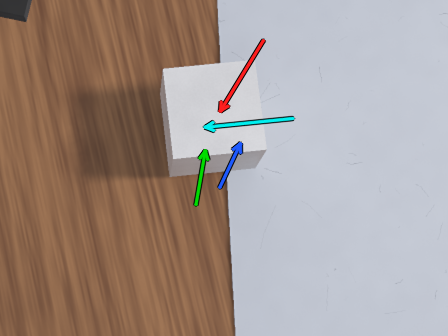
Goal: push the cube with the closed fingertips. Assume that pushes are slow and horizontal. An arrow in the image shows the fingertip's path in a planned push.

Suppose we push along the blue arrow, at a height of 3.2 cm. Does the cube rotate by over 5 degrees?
Yes.
